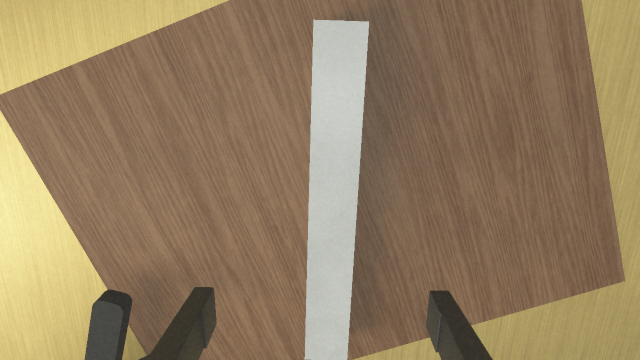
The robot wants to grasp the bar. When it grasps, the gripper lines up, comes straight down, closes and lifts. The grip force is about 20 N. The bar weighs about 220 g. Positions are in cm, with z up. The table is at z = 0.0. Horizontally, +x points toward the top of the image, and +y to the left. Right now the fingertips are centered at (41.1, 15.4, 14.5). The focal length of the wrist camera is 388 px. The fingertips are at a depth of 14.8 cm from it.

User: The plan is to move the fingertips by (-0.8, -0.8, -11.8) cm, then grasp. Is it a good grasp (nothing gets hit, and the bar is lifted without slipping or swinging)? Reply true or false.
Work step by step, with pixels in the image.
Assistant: Open fingertips: (275, 211) and (394, 213)
Their height above the table: 2.7 cm
Way in: clear.
The fingers overlap it by 0.4 cm from their tips.
Width at the pads: 3.1 cm
Once gripped, the pads press on it head-on.
Weight: about 220 g
Center of mass: (332, 204), 0.1 cm horizontally from the middle of where it's gripped
The pads can hold that.
Answer: true
